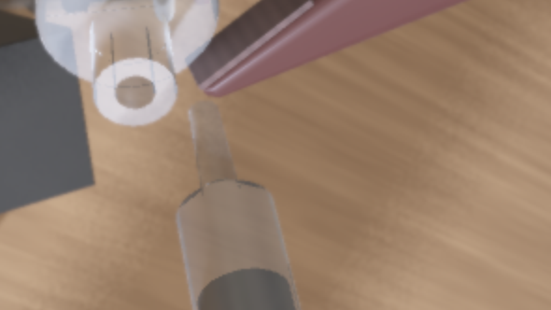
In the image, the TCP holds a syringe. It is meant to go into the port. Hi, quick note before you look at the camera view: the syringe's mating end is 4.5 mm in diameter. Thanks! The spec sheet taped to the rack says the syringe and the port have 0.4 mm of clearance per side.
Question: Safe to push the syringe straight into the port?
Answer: Not yet. Swing the syringe's back end 3° to the left and 10° toward the viewer, pivoting on its tip. Move the syringe 8.1 mm to the left and 2.0 mm away from the viewer. Then push it straight in.
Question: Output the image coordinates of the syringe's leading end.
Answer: (203, 110)
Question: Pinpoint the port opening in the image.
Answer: (135, 92)
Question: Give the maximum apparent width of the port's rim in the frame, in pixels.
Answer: 41 px
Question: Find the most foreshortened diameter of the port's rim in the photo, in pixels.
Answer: 33 px
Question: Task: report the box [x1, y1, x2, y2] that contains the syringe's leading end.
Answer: [188, 100, 217, 120]
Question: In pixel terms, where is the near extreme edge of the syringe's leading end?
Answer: (202, 100)
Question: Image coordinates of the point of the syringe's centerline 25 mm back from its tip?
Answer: (240, 281)
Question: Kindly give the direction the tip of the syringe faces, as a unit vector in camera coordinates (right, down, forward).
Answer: [-0.13, -0.68, 0.73]
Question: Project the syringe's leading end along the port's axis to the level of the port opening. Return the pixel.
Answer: (197, 71)
